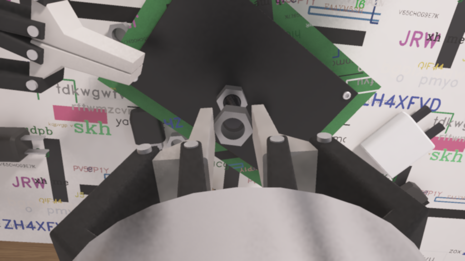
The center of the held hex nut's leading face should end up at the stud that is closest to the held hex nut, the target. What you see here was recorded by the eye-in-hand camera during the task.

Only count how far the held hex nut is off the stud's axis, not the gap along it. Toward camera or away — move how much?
4 mm away from the camera.
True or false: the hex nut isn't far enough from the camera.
True
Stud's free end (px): x=233, y=120
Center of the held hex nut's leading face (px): x=233, y=121
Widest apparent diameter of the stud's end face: 19 px
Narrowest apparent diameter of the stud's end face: 17 px
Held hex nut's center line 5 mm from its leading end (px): x=233, y=125
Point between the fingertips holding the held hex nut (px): x=233, y=123
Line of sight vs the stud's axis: 23°
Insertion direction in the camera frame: [-0.02, -0.42, 0.91]
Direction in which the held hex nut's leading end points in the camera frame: [0.06, -0.42, 0.91]
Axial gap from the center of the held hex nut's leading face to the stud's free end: 12 mm
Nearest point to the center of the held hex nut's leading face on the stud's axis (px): x=233, y=130
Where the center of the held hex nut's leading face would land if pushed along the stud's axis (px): x=233, y=112
